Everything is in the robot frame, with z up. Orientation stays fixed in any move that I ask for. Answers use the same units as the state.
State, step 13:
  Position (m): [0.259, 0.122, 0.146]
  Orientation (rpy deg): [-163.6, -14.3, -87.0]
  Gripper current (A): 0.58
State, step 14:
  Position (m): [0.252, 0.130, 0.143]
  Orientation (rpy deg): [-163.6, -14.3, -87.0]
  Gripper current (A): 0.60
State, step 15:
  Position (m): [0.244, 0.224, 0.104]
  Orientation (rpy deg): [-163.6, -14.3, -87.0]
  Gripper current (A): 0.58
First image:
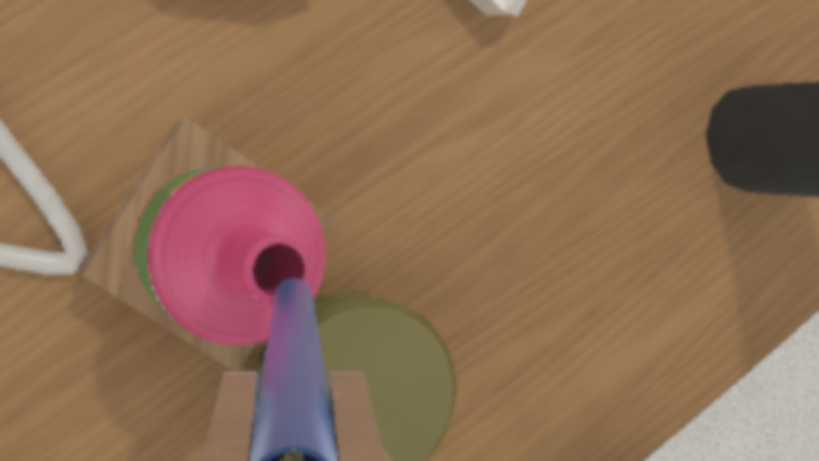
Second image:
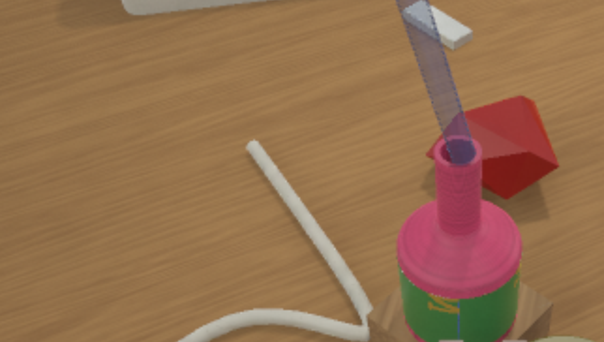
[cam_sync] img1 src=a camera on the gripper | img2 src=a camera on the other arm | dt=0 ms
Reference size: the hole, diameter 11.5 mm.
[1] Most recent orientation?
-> [-163.6, -14.3, -87.0]
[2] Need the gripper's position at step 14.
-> [0.252, 0.130, 0.143]
